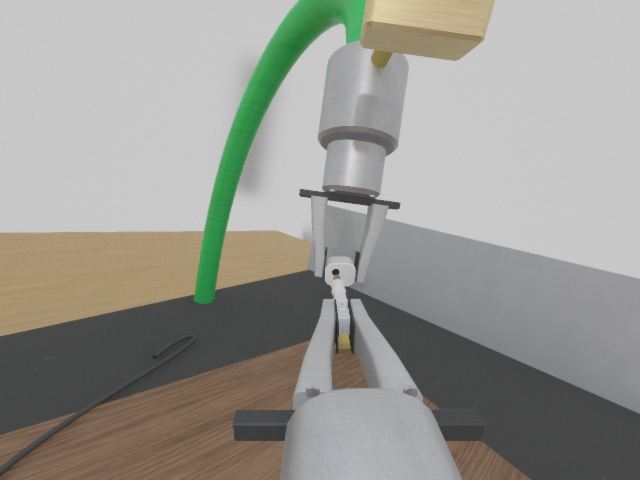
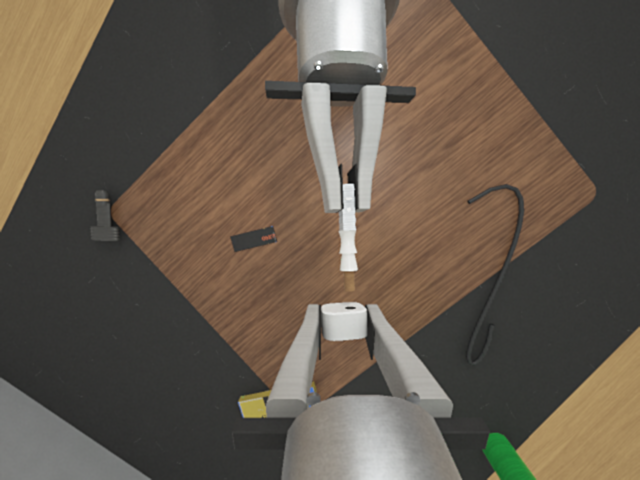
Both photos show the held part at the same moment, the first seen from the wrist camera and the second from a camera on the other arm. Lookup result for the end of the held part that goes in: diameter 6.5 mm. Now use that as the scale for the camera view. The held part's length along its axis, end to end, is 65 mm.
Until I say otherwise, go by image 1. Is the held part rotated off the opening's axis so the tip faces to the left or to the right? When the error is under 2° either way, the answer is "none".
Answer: none

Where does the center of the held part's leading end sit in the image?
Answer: [336, 277]

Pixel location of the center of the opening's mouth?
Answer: [335, 272]

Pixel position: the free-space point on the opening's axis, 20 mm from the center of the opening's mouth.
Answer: [337, 282]

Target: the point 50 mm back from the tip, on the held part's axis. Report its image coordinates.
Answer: [341, 312]

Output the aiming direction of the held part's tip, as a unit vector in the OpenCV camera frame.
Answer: [0.00, -0.31, 0.95]

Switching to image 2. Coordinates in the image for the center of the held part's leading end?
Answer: [349, 290]

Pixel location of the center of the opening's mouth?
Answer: [350, 307]

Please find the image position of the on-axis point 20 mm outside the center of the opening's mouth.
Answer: [349, 275]

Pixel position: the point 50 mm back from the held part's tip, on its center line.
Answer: [346, 209]

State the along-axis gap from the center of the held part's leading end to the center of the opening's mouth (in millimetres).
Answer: 11 mm

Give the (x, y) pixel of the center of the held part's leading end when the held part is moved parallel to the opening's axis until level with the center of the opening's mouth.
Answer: [350, 307]

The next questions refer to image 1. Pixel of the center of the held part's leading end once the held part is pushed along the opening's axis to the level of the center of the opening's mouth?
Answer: [335, 272]
